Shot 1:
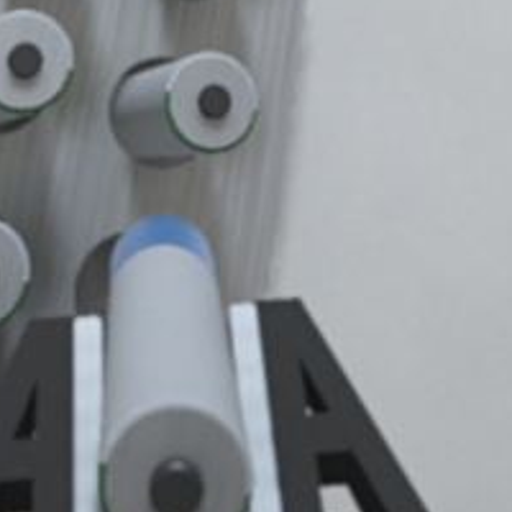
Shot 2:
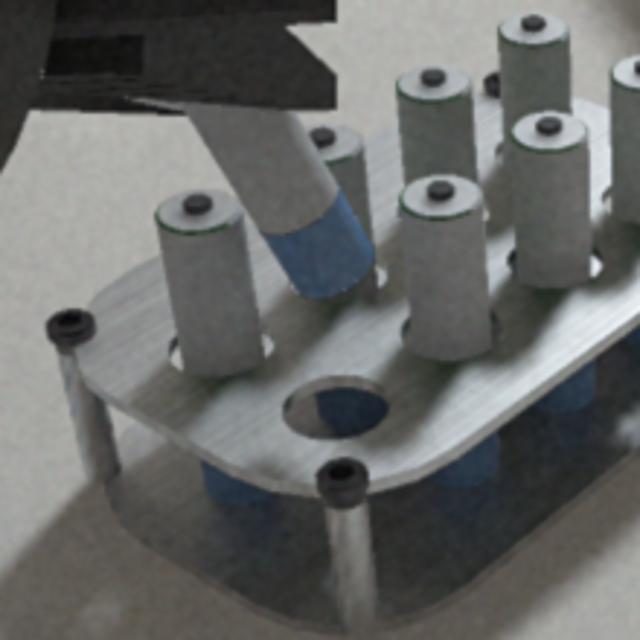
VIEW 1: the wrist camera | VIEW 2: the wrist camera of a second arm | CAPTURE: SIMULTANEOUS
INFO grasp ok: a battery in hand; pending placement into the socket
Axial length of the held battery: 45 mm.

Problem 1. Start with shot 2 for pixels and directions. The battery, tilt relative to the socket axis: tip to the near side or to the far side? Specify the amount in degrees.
far side, 2°
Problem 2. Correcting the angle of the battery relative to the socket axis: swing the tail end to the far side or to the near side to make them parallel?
far side
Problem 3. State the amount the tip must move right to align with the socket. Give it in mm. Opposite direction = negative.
-1.8
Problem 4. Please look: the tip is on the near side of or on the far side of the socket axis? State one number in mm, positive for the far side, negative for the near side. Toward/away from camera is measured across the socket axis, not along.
+3.8
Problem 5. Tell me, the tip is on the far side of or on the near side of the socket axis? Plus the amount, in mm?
far side, 3.8 mm
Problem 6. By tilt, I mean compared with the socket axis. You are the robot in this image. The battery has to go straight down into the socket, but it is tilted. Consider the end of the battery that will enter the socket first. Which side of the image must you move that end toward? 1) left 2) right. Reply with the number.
1
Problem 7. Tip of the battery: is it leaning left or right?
Right.
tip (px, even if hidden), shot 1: (161, 265)
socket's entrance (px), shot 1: (129, 292)
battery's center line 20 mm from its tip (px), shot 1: (166, 340)
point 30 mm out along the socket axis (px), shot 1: (205, 320)
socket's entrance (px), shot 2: (336, 407)
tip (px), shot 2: (334, 269)
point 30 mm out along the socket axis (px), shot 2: (310, 202)
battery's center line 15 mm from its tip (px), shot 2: (278, 175)
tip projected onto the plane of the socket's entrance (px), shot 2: (348, 387)
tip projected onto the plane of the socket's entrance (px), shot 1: (122, 254)
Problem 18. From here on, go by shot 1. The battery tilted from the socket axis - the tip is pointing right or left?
right
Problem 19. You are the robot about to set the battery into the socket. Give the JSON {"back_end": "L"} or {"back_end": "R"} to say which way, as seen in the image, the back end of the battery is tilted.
{"back_end": "L"}
